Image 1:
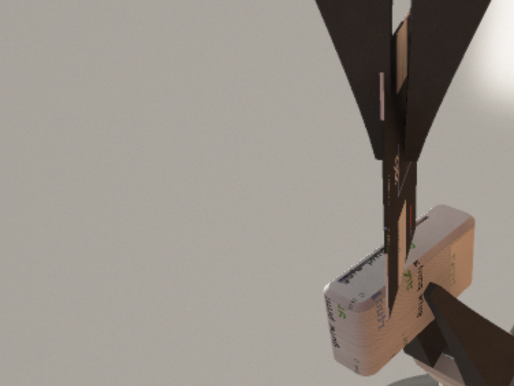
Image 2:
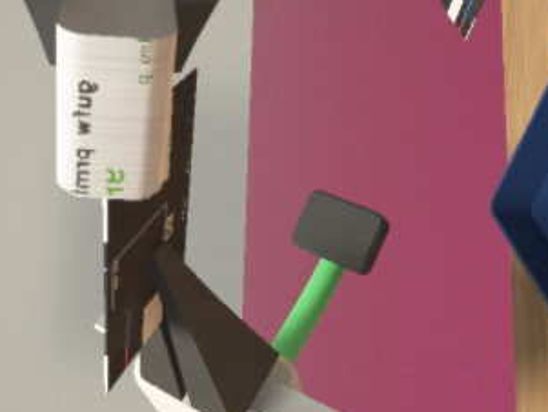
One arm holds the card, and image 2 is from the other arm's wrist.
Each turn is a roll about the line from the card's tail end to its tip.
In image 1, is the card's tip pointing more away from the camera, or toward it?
away
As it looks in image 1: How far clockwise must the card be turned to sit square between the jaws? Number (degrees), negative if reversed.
-10
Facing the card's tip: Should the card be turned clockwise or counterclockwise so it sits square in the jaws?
clockwise
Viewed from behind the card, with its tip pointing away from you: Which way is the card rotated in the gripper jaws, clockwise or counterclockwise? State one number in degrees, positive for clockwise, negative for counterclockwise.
+10
